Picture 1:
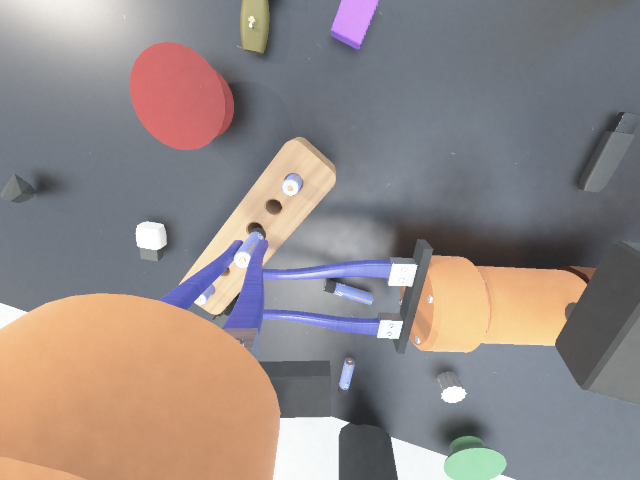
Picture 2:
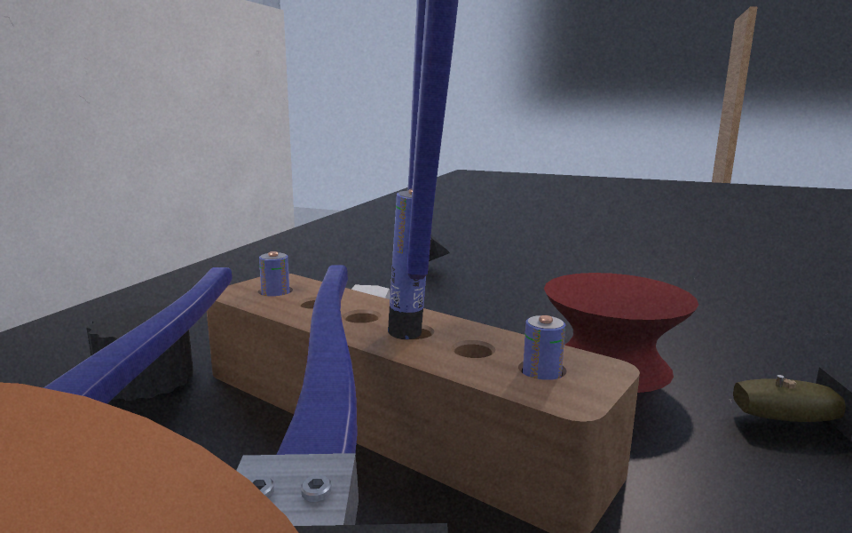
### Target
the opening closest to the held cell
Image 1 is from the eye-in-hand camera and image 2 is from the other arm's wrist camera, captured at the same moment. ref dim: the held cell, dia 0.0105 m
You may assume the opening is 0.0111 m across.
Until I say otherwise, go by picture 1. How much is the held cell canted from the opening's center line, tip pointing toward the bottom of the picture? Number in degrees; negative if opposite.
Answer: 4
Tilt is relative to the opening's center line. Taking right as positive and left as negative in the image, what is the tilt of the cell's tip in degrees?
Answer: -3°
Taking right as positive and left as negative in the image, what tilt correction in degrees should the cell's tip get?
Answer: 3°
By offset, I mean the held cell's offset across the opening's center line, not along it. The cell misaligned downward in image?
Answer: Yes
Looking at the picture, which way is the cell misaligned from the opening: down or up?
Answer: Down
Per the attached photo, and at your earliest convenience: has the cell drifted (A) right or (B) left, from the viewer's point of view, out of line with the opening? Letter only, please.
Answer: A
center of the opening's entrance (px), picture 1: (255, 230)
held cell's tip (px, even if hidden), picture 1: (258, 234)
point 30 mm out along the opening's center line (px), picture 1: (241, 248)
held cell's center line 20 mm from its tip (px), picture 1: (252, 244)
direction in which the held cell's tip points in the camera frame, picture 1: [-0.01, -0.34, 0.94]
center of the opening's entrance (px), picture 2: (413, 331)
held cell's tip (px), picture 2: (404, 332)
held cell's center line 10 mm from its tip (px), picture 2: (406, 303)
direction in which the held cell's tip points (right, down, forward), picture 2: [-0.08, 0.94, 0.32]
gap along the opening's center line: 0.6 mm
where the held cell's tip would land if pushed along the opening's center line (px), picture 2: (404, 334)
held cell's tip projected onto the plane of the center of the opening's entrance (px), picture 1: (259, 234)
